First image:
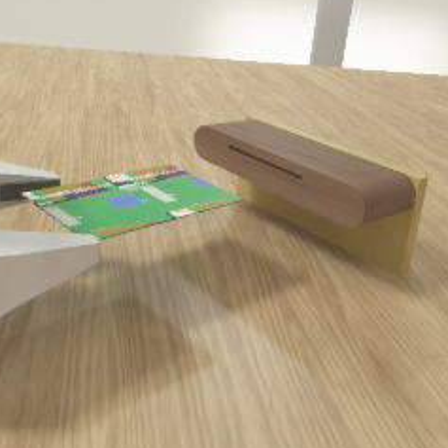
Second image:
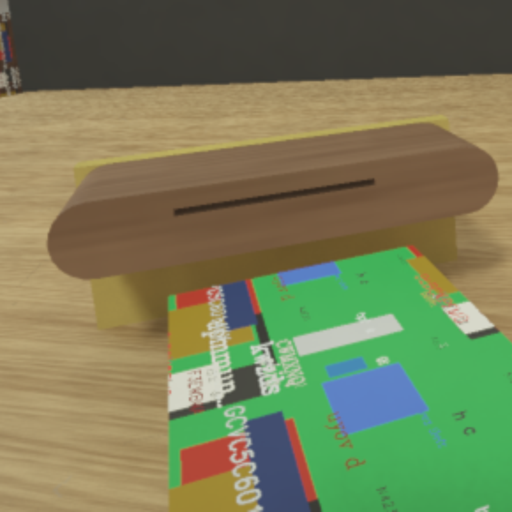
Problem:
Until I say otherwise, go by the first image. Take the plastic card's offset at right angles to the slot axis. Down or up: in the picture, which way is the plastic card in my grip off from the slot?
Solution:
down
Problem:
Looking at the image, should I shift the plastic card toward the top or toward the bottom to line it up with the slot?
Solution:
Shift it toward the top of the image.
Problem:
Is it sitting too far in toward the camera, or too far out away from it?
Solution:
Too far out away from it
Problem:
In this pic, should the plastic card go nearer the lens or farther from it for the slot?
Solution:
Nearer
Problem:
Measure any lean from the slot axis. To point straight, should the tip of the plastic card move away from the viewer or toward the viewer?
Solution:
toward
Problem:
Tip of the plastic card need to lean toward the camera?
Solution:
Yes
